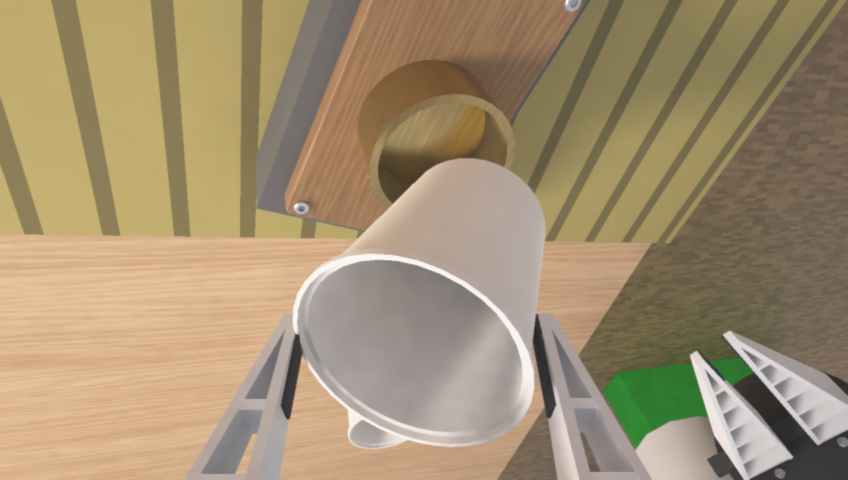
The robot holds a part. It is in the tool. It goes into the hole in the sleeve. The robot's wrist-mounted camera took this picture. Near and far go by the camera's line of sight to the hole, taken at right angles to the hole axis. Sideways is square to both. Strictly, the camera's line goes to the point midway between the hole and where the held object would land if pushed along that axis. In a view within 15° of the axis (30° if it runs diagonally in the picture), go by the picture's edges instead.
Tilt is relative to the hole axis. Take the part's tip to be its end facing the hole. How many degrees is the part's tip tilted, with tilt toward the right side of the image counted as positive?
26°
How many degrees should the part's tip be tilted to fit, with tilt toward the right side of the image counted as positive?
-26°
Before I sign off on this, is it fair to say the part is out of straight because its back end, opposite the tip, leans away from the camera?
No
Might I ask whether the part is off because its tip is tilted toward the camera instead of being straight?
No
